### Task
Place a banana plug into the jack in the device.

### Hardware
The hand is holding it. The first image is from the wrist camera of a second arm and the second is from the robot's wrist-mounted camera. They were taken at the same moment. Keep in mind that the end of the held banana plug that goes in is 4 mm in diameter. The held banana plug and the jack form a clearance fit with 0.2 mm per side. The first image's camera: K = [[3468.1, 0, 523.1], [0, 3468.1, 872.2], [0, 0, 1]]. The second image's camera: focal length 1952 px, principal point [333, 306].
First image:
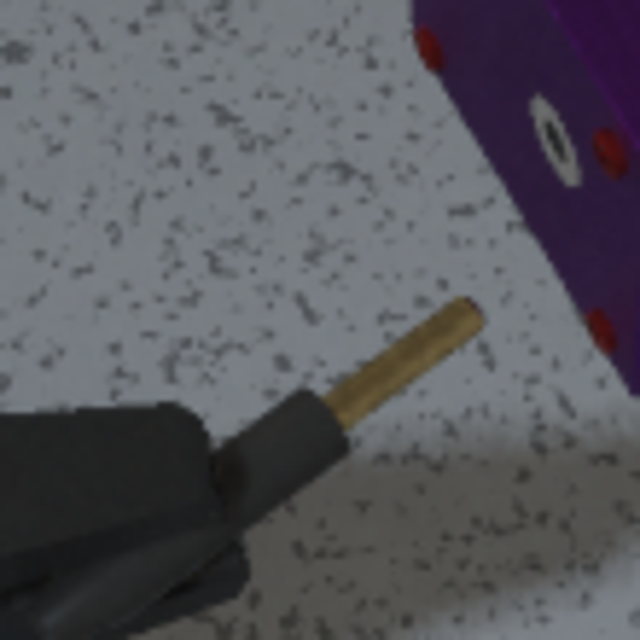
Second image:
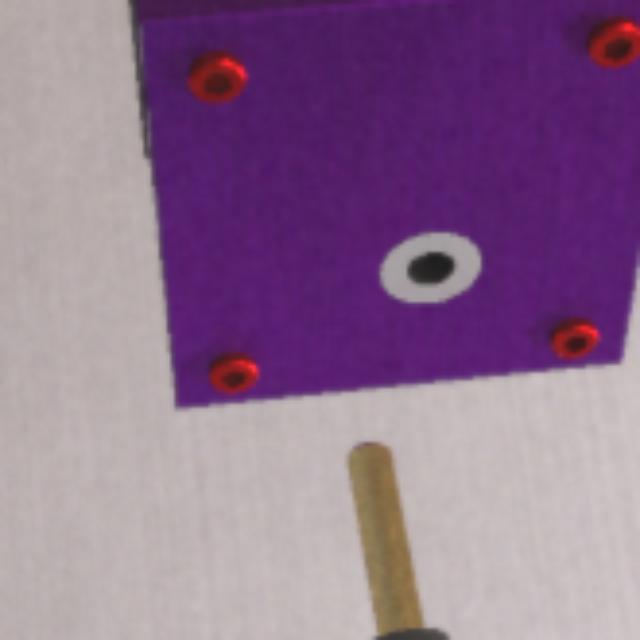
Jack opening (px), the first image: [555, 141]
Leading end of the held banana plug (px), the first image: [475, 309]
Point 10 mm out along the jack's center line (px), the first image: [459, 186]
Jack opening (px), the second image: [430, 268]
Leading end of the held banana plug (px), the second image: [367, 448]
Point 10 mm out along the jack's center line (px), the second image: [450, 353]
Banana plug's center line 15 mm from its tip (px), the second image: [397, 611]
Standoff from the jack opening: 1.3 cm
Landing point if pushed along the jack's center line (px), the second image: [347, 338]
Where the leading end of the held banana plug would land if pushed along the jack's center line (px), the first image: [597, 252]
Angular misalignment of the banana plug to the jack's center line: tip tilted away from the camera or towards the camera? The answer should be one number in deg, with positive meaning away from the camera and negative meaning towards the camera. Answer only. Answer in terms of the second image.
-12.7
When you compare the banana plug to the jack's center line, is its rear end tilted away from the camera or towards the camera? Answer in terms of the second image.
Away
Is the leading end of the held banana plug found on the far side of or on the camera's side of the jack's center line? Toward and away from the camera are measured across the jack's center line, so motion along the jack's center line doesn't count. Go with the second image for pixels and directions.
Far side
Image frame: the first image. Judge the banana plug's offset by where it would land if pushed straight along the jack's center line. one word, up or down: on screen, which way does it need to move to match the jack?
up
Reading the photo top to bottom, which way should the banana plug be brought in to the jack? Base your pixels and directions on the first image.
Toward the top
